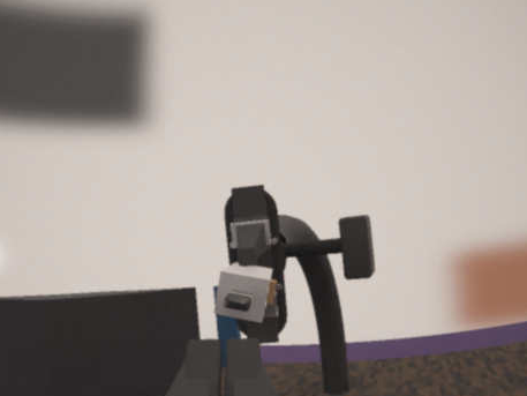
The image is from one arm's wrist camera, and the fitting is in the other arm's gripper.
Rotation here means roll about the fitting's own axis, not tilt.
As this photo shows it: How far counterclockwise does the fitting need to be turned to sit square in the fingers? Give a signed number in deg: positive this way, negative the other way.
15
